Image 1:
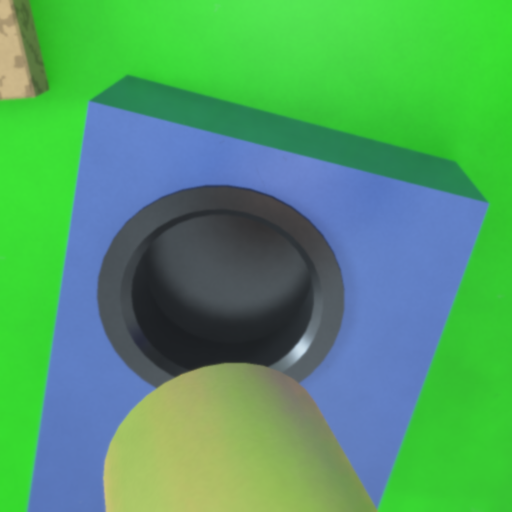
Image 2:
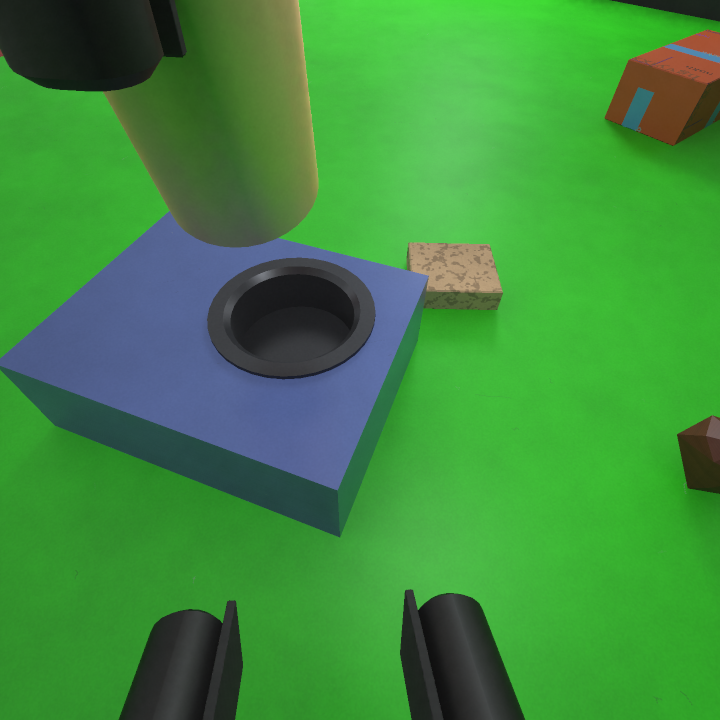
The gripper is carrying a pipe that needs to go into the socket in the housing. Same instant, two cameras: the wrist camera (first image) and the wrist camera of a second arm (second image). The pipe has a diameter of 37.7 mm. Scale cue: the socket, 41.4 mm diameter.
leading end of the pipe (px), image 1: [220, 460]
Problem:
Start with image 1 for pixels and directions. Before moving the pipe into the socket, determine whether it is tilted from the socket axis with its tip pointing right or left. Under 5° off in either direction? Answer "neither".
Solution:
left
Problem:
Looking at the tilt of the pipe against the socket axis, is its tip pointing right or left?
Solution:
left
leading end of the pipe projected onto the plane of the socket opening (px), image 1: [239, 330]
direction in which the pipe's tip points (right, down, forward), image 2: [0.00, 0.39, 0.92]
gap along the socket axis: 46.0 mm
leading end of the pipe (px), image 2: [243, 185]
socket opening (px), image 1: [223, 303]
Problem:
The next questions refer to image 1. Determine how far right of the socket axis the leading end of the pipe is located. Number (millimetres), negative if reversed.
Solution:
4.8
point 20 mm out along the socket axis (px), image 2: [285, 262]
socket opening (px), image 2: [292, 310]
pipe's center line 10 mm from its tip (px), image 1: [232, 498]
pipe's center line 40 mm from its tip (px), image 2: [187, 9]
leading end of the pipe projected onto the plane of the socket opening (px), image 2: [269, 315]
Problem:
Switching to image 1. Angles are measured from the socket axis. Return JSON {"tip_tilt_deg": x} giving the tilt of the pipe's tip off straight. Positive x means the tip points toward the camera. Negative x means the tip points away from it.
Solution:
{"tip_tilt_deg": -4}
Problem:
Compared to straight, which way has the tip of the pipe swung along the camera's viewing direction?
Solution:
Away from the camera
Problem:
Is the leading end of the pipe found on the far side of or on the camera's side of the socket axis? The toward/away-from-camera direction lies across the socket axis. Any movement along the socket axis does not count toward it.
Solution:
far side
